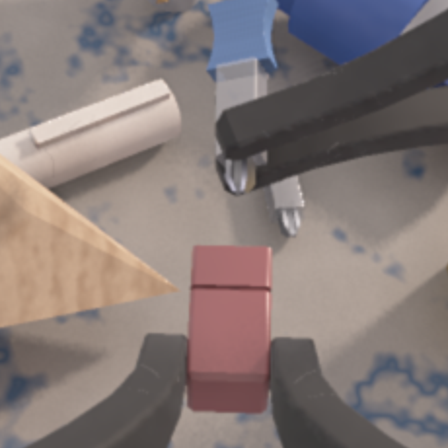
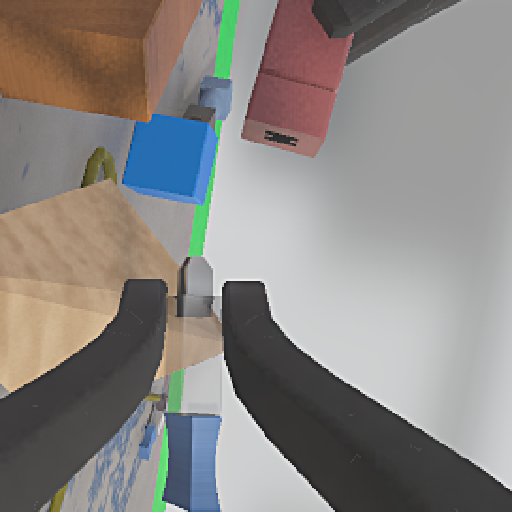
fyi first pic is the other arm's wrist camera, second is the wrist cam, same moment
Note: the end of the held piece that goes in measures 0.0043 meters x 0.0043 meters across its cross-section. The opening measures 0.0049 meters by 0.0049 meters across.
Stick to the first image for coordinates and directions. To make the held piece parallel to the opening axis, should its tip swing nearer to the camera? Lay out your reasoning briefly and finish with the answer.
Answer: Tip at (240, 192)
30 mm back along its center line: (242, 46)
If it were straight, that would be at (243, 72)
The difference has a component of 28.9 px nearer to the camera
At about 3.85 px/mm, that's 28.9 / 3.85 = 7.5 mm
Its back end leans asin(7.5 / 30) = 14° that way, so its tip points further from the camera
So: Yes
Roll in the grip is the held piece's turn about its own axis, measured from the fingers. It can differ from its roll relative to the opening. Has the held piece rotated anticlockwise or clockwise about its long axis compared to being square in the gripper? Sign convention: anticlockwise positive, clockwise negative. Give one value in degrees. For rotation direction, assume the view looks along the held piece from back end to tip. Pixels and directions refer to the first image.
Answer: -22
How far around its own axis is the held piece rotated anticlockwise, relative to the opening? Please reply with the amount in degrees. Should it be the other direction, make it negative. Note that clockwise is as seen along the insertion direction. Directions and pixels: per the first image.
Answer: -22
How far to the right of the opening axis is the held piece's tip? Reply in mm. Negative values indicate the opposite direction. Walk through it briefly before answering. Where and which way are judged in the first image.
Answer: Tip at (240, 192), opening at (231, 268)
Gap along the axis ≈ 22.3 mm
Pushed straight in, it lands at (237, 294)
Its miss has a component of 6.9 px to the right
Scale that way ≈ 5.9 px/mm
Offset = 6.9 / 5.9 = 1.2 mm
So: +1.2
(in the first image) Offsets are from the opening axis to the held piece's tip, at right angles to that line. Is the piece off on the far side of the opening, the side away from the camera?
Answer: Yes
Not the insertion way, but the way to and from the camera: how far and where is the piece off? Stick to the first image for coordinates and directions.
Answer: 8.0 mm too far from the camera
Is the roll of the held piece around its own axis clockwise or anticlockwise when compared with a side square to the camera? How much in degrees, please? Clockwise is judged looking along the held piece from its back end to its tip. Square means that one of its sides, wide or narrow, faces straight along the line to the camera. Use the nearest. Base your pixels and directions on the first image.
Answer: Can't tell exactly from this view: probably between 42° clockwise and 10° clockwise. A closer look or another angle would help.
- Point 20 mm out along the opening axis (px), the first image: (234, 173)
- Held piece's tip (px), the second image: (195, 256)
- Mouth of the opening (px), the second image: (280, 138)
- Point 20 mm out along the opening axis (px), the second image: (247, 257)
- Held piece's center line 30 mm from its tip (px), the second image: (191, 446)
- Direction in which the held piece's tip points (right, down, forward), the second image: [0.02, -1.00, 0.06]
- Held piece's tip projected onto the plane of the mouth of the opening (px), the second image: (232, 124)
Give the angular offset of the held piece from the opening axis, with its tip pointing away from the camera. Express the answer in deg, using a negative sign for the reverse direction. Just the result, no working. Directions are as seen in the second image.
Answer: -1
